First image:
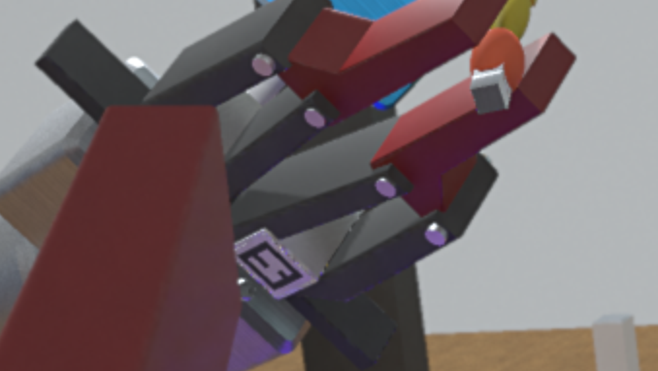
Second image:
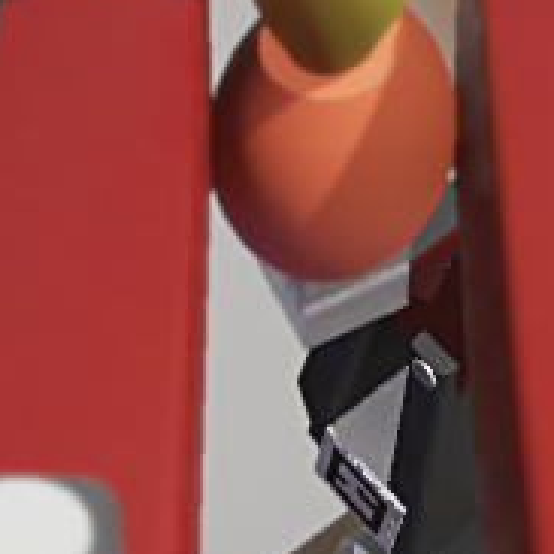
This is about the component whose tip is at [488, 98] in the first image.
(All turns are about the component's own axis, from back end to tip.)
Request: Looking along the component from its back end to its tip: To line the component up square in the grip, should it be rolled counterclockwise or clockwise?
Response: Clockwise
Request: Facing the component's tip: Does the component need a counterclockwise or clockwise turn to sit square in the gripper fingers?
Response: Counterclockwise
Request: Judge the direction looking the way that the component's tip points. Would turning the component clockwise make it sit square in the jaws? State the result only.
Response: Yes
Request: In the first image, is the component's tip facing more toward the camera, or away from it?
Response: Toward
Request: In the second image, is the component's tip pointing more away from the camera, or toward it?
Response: Away
